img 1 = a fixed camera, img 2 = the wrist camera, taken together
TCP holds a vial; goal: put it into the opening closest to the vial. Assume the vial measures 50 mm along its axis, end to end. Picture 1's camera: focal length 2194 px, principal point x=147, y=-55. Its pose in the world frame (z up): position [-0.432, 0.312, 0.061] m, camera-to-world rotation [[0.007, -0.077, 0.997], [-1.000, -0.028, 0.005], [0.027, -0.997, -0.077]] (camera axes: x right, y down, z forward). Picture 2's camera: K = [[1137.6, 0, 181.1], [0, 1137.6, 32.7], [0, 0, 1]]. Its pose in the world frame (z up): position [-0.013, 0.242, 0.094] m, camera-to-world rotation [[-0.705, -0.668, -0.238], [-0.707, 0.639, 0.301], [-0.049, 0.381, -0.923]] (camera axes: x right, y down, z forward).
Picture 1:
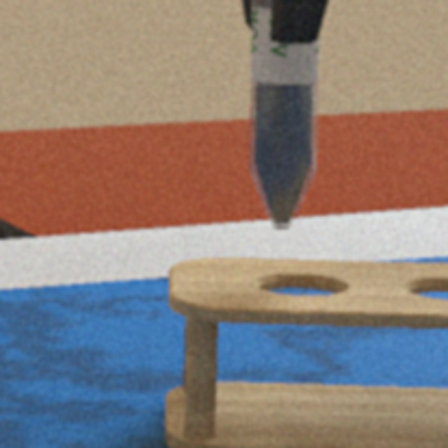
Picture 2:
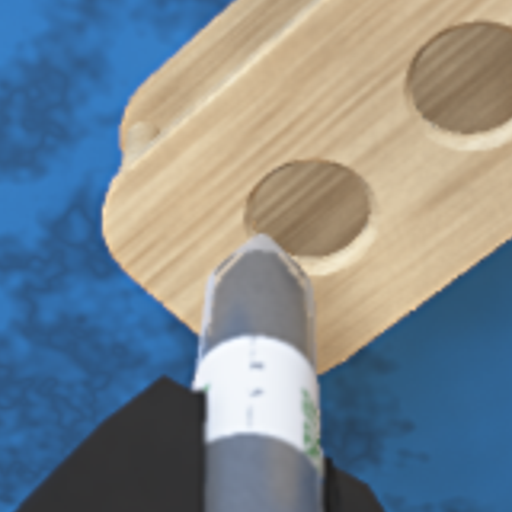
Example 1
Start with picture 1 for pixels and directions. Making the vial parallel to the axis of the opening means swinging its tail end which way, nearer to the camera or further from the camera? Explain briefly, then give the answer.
If it were straight, the vial would be seen about 78° from end-on
It's seen about 81° from end-on
Its tail end leans 81 - 78 = 3° further from the camera, so its tip points nearer to the camera
=> Nearer
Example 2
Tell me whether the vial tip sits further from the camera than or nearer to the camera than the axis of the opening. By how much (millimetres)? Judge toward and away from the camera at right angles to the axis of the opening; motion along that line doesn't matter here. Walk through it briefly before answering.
Picture 1: tip at x=281, y=228, opening at x=301, y=284
Picture 2: tip at x=261, y=245, opening at x=311, y=218
Let g be the gap along the axis, d the offset away from picture 1's camera, and s the offset to the right in picture 1
s ≈ -3.6 mm
In picture 1 it looks 9.3 mm out along the axis: 0.97 g + 0.23 d = 9.3
In picture 2 it looks 2.4 mm out along the axis: 0.53 g - 0.71 d - 0.47 s = 2.4
Solving: g = 8.3 mm, d = 5.2 mm
=> 5.2 mm further
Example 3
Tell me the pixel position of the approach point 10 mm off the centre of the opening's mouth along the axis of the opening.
x=303, y=225
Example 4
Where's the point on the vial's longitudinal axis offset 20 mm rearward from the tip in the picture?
x=283, y=110
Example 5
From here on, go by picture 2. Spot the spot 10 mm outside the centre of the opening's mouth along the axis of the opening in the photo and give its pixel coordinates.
x=316, y=266
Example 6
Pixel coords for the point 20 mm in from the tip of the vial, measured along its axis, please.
x=257, y=355
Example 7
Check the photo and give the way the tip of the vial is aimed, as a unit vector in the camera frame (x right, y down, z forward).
[0.09, -0.36, 0.93]
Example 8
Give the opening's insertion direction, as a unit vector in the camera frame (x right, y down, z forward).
[0.05, -0.38, 0.92]
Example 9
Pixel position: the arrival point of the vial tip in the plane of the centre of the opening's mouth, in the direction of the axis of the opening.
x=260, y=206
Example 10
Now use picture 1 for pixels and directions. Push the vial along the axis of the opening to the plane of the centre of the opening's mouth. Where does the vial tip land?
x=279, y=276
